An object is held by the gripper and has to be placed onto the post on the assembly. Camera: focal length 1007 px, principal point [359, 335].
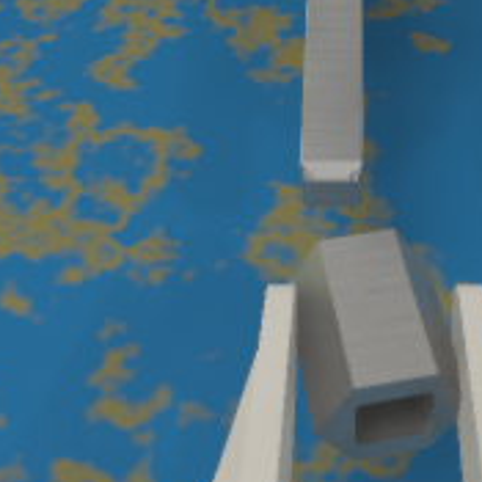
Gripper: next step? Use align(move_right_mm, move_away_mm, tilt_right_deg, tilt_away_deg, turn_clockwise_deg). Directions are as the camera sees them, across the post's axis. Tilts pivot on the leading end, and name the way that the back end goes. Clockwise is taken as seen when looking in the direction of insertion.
align(-3.5, 1.4, -12, 0, 0)
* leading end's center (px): [355, 275]
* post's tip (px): [331, 193]
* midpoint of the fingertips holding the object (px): [375, 303]
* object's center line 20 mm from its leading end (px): [387, 394]
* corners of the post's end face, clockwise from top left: [304, 175], [357, 175], [357, 211], [307, 211]
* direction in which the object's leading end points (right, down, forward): [-0.21, -0.80, 0.57]
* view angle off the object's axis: 51.8°
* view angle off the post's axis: 46.1°
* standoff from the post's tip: 16.9 mm
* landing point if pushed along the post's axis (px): [355, 187]
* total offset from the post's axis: 3.8 mm
